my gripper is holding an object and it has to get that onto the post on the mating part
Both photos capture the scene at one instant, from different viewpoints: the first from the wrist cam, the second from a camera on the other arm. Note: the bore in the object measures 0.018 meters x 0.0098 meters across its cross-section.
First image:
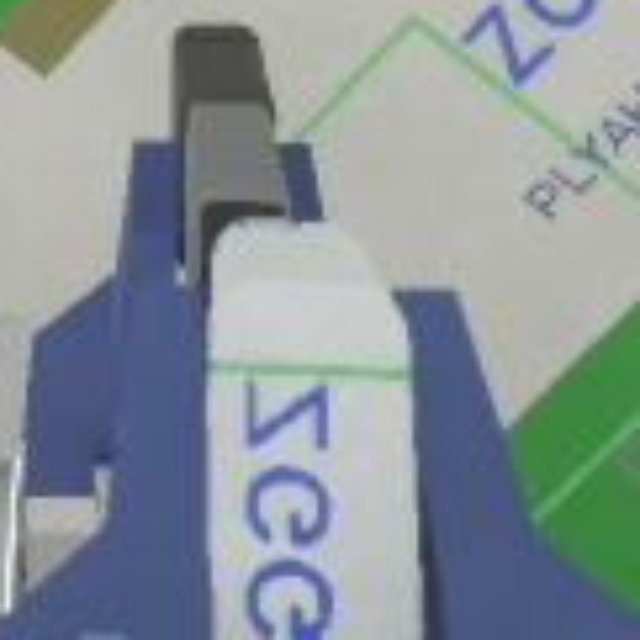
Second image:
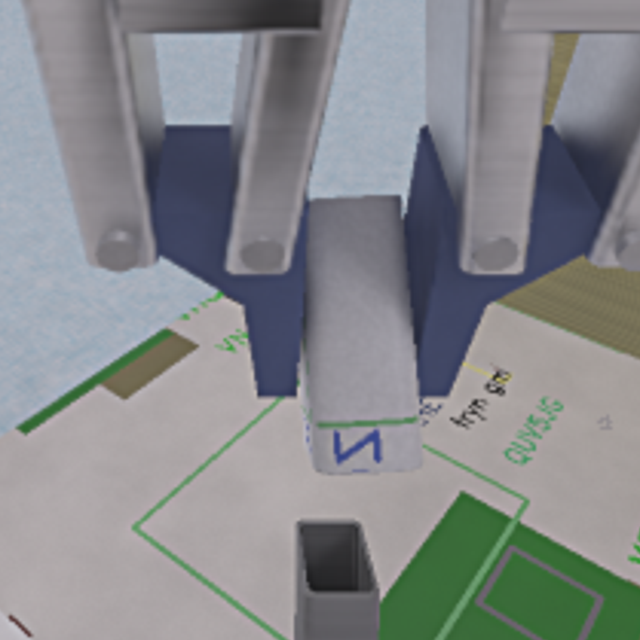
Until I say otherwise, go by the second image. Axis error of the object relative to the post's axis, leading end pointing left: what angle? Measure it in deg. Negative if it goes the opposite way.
-5

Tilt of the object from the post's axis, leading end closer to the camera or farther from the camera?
closer

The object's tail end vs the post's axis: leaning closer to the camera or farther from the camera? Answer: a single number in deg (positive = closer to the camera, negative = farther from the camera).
-15

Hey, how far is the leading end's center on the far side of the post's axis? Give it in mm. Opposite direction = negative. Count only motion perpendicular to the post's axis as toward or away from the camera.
+1
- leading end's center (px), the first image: [289, 365]
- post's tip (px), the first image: [242, 289]
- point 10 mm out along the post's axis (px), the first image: [250, 343]
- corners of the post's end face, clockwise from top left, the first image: [194, 189], [291, 191], [291, 392], [192, 389]
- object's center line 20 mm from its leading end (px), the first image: [301, 426]
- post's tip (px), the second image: [334, 555]
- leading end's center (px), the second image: [360, 455]
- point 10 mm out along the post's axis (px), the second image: [335, 483]
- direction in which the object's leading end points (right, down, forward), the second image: [0.06, 0.99, -0.14]
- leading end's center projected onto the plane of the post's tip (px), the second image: [358, 555]
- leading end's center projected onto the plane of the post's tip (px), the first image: [274, 289]

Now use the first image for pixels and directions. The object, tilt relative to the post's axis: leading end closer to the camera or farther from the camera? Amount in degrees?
15° farther

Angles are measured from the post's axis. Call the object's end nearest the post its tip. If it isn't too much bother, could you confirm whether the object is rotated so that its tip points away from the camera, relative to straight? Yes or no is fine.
Yes
